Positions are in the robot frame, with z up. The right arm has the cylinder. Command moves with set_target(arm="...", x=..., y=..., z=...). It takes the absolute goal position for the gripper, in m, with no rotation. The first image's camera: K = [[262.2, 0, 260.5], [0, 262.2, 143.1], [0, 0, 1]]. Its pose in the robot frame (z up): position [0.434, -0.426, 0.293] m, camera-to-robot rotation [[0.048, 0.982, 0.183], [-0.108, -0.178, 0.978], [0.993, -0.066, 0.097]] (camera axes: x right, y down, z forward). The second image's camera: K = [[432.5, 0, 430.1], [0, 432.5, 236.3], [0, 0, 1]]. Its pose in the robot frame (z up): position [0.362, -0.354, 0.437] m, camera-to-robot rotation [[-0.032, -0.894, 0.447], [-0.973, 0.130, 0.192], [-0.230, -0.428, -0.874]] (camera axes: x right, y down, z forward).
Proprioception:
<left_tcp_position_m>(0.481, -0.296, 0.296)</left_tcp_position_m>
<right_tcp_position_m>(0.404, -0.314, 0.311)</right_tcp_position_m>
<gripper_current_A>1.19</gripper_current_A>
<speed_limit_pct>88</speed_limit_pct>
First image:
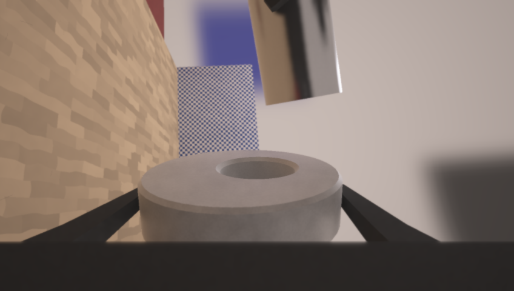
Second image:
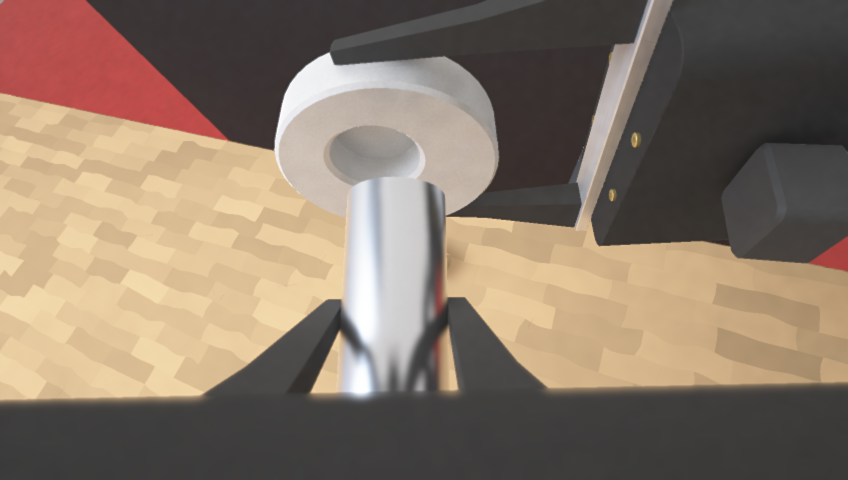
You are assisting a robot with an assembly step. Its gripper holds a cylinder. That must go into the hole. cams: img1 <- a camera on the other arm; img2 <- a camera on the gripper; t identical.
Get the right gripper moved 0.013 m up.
set_target(arm="right", x=0.404, y=-0.314, z=0.324)
